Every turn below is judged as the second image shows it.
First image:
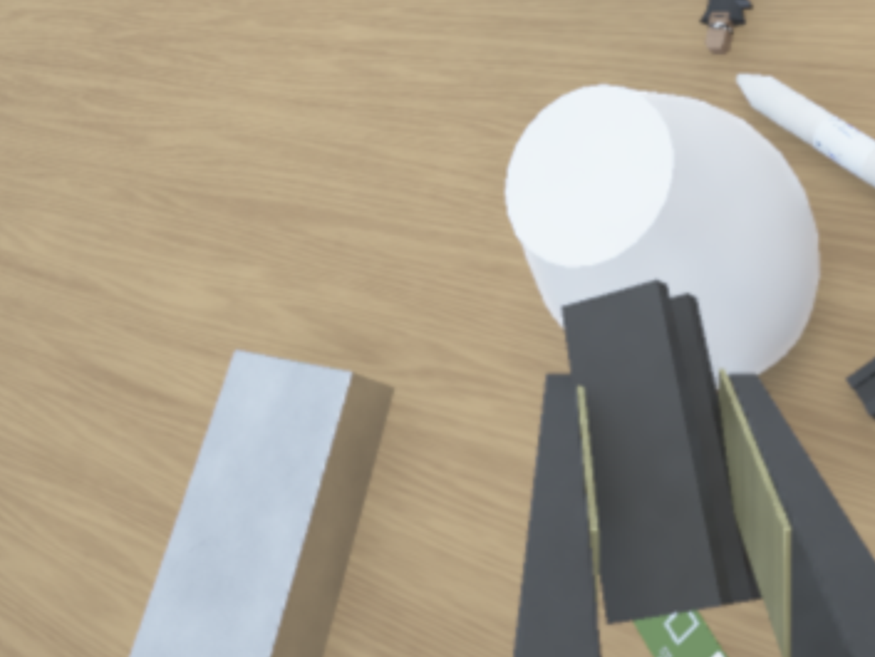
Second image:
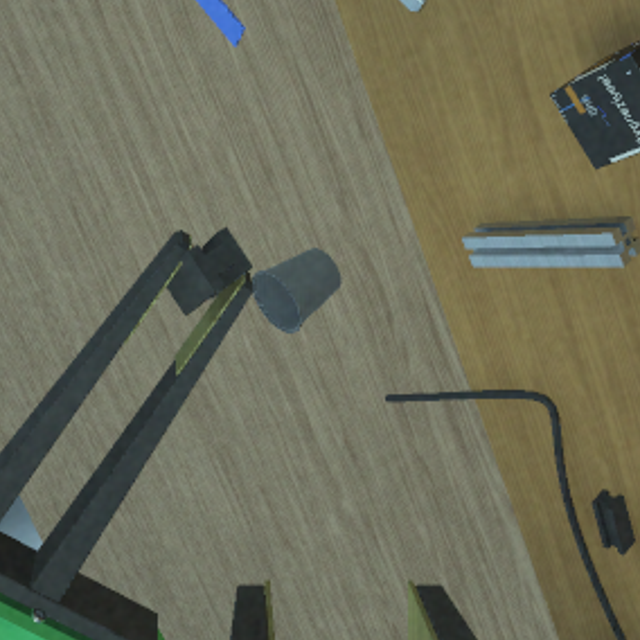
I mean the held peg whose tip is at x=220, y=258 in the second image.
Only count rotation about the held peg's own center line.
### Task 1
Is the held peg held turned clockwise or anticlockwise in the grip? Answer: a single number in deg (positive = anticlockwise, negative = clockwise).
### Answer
-29
